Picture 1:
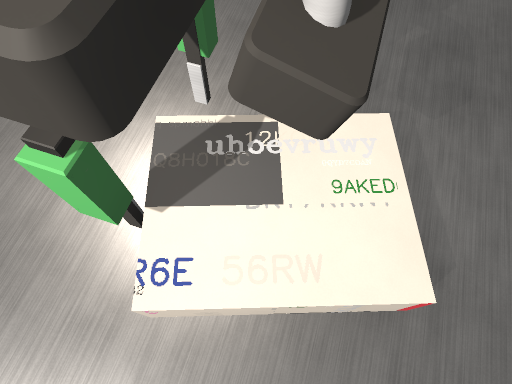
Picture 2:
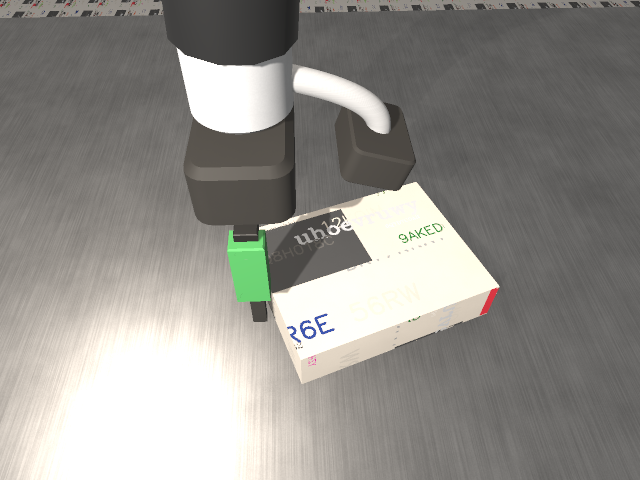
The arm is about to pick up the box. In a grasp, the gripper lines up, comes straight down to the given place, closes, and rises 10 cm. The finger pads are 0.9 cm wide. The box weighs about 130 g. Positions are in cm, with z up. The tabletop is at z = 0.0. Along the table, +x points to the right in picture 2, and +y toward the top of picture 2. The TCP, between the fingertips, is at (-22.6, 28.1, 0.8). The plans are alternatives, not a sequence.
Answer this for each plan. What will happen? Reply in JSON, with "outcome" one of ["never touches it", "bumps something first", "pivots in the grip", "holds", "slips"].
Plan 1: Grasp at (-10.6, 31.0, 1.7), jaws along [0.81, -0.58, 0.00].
{"outcome": "slips"}
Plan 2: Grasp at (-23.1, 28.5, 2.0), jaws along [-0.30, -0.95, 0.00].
{"outcome": "slips"}
